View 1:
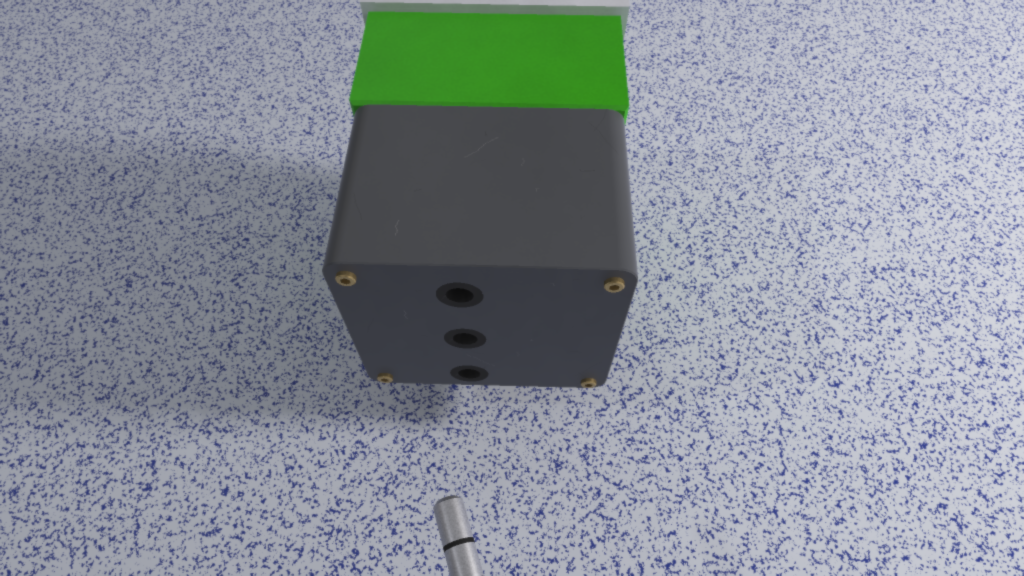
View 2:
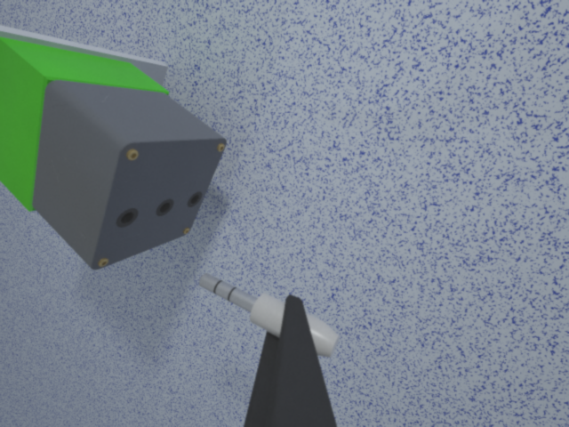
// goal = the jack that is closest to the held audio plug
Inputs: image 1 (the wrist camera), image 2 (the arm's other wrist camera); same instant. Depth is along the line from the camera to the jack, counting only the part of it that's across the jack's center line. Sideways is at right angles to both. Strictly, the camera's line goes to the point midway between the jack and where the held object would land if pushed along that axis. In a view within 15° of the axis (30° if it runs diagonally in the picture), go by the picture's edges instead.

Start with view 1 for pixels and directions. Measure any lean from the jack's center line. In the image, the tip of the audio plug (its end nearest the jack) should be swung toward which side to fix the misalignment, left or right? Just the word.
right

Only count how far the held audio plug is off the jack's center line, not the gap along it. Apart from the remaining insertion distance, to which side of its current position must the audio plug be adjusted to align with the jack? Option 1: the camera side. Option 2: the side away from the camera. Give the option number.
1

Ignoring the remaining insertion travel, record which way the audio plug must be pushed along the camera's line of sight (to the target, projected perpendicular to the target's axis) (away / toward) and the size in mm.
Toward, 3.6 mm

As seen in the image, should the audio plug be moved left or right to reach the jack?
Left

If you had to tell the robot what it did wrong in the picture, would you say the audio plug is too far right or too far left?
I'd say it's too far right.

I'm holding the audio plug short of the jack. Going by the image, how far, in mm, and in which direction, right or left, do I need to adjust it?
0.6 mm, left
